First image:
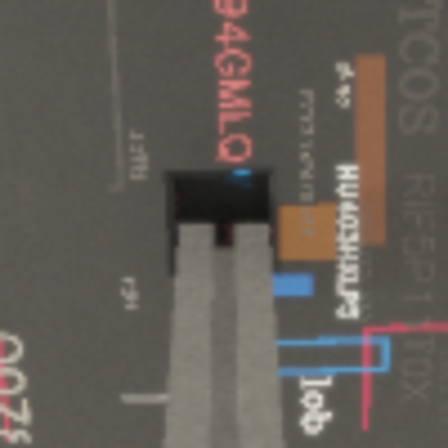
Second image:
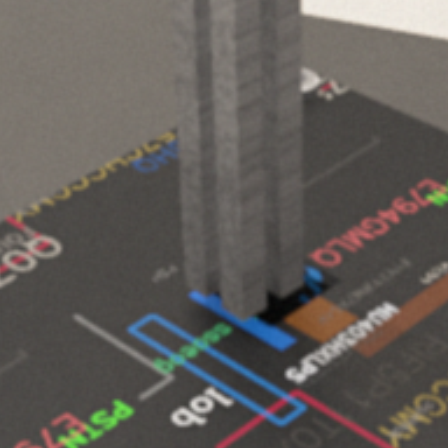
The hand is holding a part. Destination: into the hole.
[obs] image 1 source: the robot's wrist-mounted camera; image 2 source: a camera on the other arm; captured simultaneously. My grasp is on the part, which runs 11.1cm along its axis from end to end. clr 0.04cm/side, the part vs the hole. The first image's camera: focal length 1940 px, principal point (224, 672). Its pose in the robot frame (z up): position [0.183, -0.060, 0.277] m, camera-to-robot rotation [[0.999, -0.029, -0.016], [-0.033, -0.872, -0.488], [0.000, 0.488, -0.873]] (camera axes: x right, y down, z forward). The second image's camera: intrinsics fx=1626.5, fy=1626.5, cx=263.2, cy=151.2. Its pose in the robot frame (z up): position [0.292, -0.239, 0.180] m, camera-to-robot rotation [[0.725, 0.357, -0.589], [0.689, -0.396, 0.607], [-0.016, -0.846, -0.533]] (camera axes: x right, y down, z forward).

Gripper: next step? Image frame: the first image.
Shift the part 4.3 mm nearer to the camera. Then slide it straight in.
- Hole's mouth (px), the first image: (223, 225)
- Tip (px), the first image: (224, 268)
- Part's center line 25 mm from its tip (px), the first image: (224, 342)
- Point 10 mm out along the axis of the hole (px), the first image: (222, 251)
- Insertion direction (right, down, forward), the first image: [0.00, -0.49, 0.87]
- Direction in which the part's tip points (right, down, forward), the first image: [0.00, -0.49, 0.87]
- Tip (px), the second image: (244, 284)
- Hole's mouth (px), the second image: (269, 282)
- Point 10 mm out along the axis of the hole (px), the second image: (268, 215)
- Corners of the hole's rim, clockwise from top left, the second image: (206, 284), (267, 246), (331, 280), (271, 321)
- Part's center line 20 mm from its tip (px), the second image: (240, 144)
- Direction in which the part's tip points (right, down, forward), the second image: [0.02, 0.85, 0.53]
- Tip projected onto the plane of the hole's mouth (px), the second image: (244, 298)
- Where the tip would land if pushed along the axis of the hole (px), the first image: (224, 262)
